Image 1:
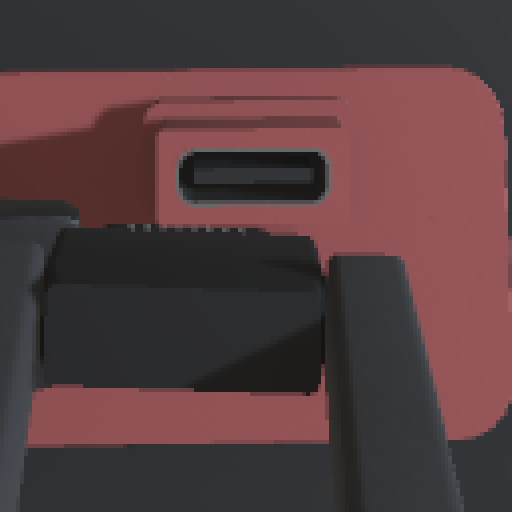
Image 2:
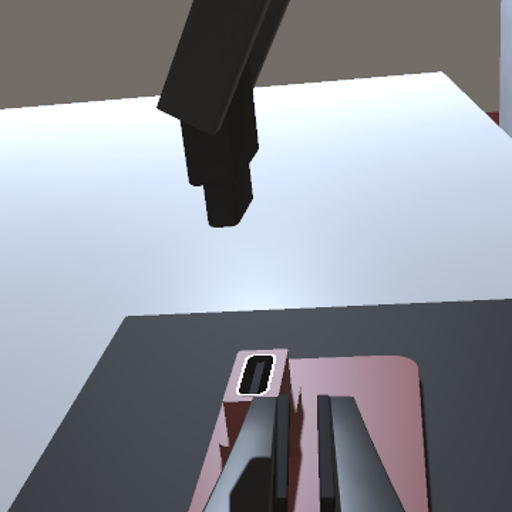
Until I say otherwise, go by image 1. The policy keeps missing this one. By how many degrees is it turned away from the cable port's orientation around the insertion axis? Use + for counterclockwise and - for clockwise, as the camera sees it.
-3°
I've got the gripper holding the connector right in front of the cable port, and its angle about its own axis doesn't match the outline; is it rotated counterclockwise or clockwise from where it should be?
It's rotated 3° clockwise from where it should be.
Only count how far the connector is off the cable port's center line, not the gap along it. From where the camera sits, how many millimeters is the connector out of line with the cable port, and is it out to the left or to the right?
7.9 mm, to the left
